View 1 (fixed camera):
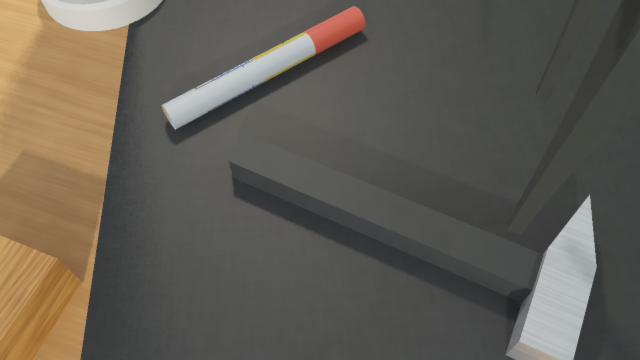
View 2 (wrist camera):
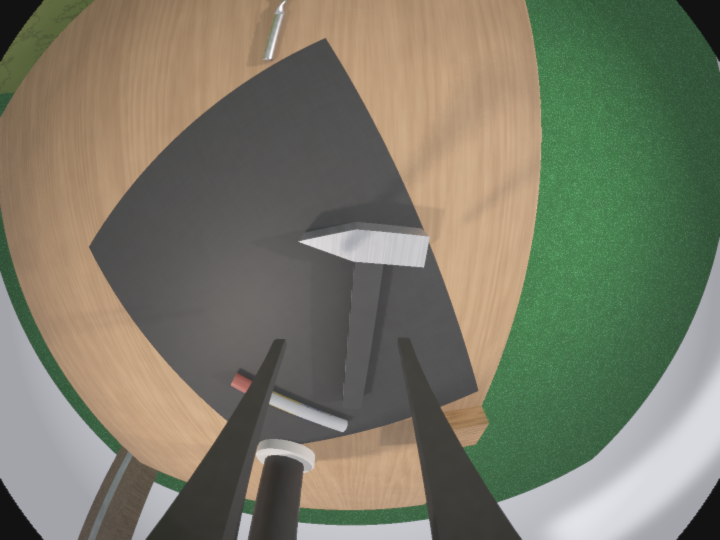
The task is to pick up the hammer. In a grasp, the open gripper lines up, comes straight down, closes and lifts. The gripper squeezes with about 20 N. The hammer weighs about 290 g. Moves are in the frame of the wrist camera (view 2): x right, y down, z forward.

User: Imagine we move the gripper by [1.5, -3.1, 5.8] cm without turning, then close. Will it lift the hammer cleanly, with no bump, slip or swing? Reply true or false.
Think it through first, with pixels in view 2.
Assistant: Open fingertips: [326, 281] and [406, 280]
Their height above the table: 0.9 cm
Way in: clear.
The fingers overlap it by 0.8 cm from their tips.
Width at the pads: 1.9 cm
Once gripped, the pads press on it about 5° from head-on.
Weight: about 290 g
Center of mass: [372, 256], 2.1 cm horizontally from the middle of where it's gripped
The pads can hold that.
Answer: true
